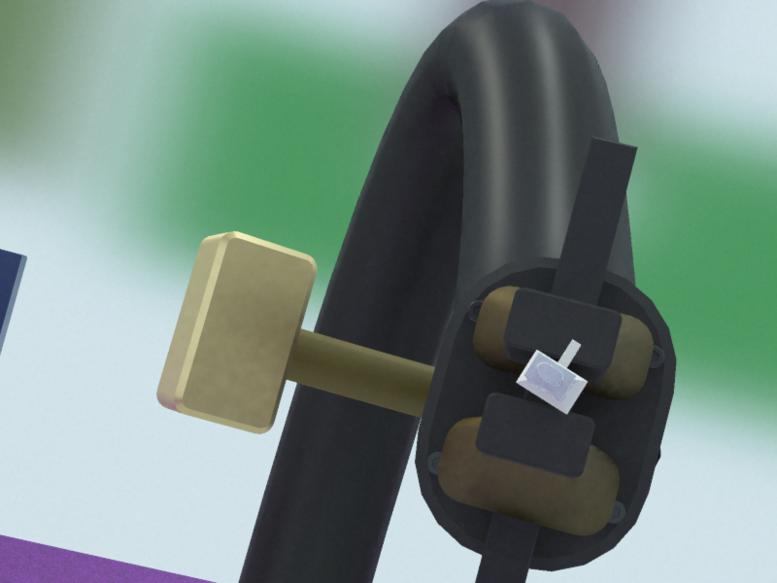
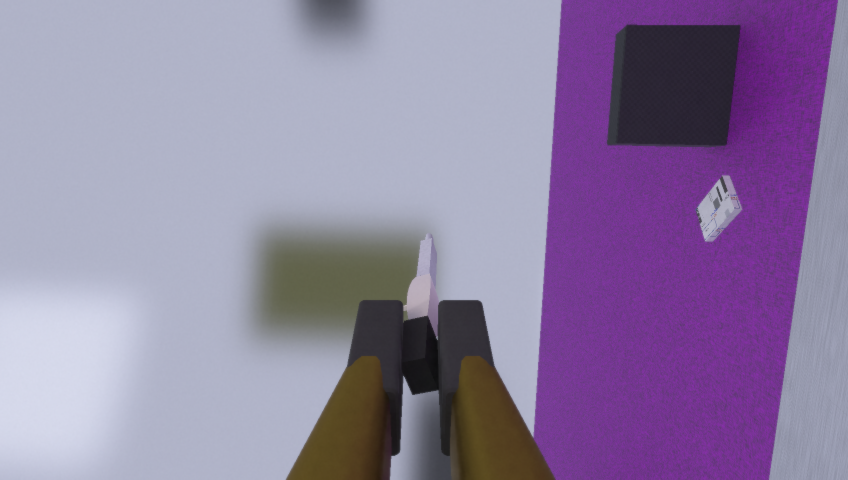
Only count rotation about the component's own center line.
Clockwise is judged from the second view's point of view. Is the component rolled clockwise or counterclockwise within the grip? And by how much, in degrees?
Counterclockwise, 18°

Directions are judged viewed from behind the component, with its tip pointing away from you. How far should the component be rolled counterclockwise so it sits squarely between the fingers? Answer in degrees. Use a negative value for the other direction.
-18

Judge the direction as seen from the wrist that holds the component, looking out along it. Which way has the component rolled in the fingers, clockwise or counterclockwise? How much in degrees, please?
Counterclockwise, 18°
